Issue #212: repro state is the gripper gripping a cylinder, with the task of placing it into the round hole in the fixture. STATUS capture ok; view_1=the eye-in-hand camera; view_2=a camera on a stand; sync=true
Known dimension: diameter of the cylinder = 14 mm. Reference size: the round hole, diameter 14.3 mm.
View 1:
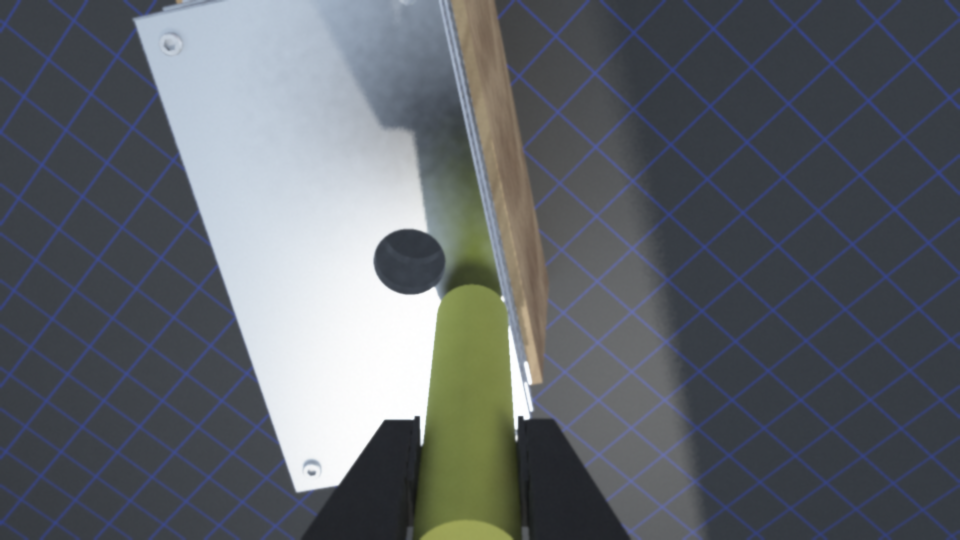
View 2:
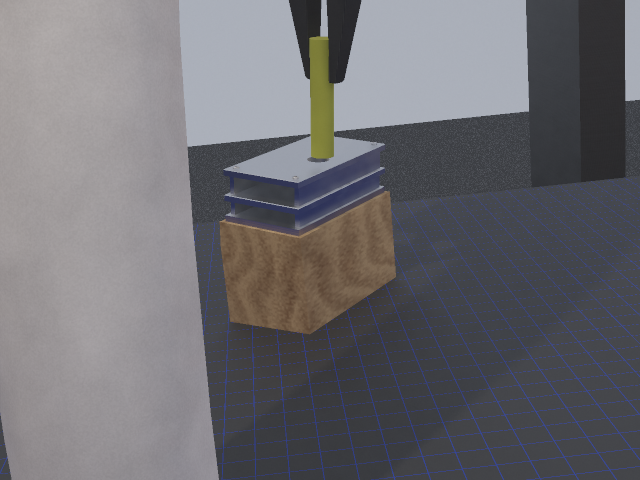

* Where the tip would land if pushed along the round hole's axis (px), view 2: (322, 165)
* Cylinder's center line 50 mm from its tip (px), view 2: (321, 73)
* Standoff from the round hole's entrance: 6 mm
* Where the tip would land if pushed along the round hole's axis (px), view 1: (472, 304)
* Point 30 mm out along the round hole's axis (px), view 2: (317, 111)
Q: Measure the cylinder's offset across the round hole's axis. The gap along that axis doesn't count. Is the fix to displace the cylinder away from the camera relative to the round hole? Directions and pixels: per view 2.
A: Yes
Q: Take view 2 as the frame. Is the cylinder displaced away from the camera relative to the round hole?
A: No
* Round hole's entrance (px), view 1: (409, 262)
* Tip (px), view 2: (322, 155)
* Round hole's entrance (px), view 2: (318, 159)
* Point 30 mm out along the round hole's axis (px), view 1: (396, 330)
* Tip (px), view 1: (472, 317)
